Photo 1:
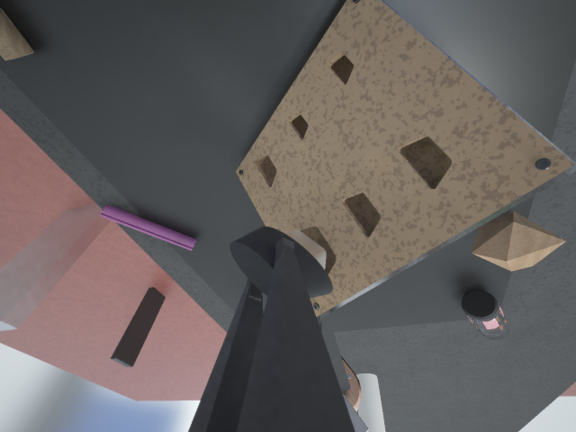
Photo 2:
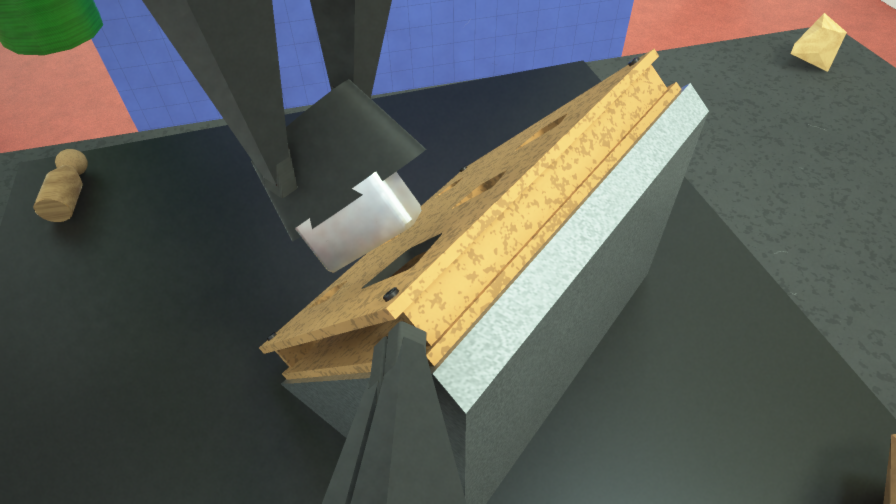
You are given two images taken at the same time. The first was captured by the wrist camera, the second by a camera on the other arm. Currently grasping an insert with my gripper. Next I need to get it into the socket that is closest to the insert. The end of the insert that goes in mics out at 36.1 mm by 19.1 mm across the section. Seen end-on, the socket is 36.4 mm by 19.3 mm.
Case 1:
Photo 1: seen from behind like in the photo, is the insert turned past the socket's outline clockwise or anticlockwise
anticlockwise
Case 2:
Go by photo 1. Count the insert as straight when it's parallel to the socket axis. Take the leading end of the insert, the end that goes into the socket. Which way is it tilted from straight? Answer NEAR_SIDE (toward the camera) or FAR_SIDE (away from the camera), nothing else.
FAR_SIDE
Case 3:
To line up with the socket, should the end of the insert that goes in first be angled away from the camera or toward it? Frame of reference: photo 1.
toward
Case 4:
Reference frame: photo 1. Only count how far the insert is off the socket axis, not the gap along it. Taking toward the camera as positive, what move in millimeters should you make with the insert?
1 mm
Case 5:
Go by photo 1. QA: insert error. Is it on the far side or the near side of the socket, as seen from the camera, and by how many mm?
Far side, 1 mm
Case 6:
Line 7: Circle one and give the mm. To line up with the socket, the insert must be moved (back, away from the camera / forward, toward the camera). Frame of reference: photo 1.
Forward, toward the camera, 1 mm
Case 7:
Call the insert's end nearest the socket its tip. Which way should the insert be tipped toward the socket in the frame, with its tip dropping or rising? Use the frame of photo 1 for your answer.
dropping
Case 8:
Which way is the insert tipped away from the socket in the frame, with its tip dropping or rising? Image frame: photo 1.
rising
